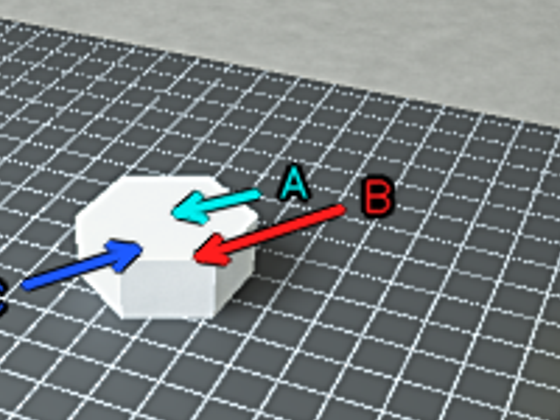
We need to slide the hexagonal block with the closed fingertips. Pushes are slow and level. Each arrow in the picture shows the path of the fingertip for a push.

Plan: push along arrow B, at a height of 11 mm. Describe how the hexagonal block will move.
It slides, and turns clockwise by about 35° (seen from above).
